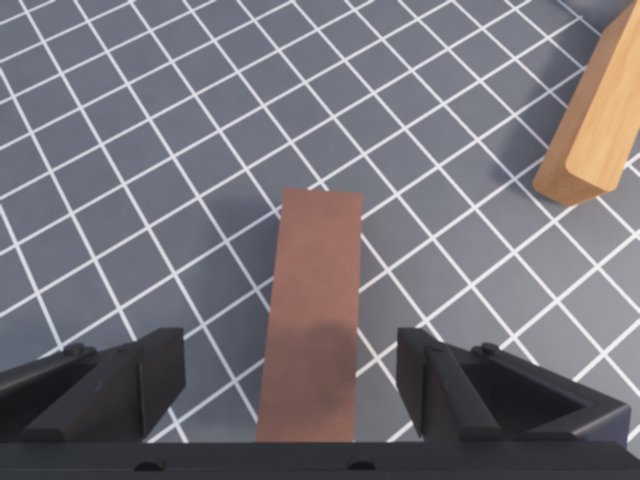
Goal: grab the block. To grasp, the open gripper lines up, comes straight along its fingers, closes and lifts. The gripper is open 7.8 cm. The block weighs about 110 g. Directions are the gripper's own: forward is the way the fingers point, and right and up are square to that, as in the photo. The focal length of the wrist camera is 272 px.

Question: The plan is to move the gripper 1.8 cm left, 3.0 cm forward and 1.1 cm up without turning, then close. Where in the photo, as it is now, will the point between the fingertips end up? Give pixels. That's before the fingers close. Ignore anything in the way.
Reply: (259, 300)

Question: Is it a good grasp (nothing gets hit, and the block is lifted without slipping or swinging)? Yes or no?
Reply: No

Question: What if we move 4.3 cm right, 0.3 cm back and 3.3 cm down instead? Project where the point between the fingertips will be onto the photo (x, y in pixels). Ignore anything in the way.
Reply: (407, 444)

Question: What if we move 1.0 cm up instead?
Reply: (290, 329)
